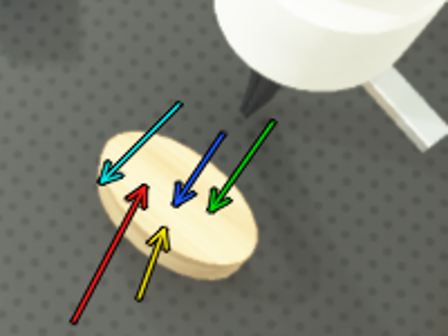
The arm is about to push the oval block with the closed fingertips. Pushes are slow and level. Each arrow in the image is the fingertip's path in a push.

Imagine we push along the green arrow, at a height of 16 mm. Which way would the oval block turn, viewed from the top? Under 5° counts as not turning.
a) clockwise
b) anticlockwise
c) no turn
a
